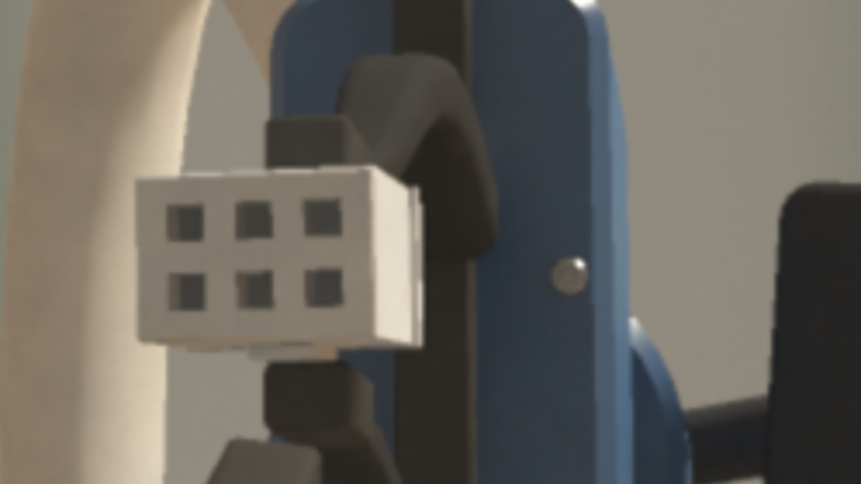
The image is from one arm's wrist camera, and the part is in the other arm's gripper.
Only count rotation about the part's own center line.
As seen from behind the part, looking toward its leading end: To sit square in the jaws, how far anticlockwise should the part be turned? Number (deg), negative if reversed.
0.0
